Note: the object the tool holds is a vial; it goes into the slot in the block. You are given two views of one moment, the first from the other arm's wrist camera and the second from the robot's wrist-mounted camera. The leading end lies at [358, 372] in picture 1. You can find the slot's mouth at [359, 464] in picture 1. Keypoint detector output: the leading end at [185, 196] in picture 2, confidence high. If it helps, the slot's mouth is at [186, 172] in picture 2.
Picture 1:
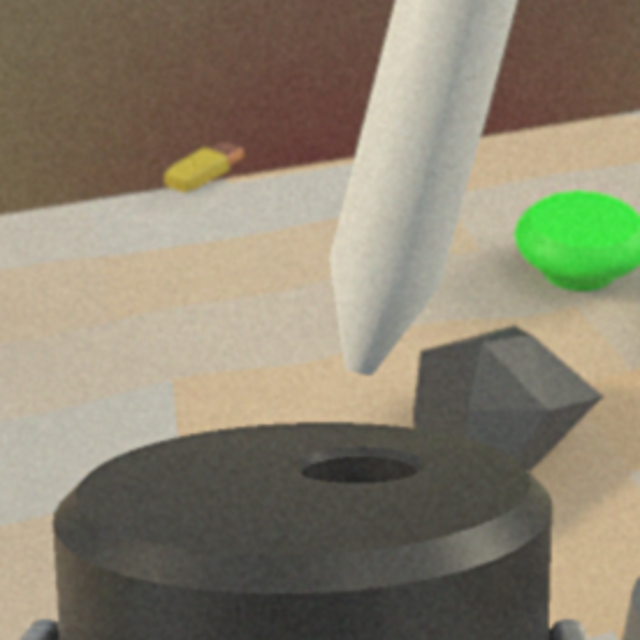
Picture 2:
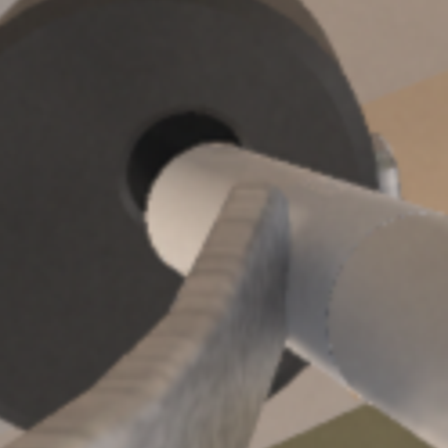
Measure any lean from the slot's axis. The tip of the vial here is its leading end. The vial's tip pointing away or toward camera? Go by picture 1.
toward
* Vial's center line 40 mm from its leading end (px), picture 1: [452, 15]
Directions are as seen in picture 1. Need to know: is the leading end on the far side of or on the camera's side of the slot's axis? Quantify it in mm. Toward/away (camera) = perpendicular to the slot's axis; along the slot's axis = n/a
0 mm
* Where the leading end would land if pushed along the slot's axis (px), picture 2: [186, 171]
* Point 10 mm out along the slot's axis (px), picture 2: [185, 195]
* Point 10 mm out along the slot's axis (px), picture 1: [358, 377]
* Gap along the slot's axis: 11 mm
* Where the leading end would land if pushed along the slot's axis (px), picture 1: [359, 463]
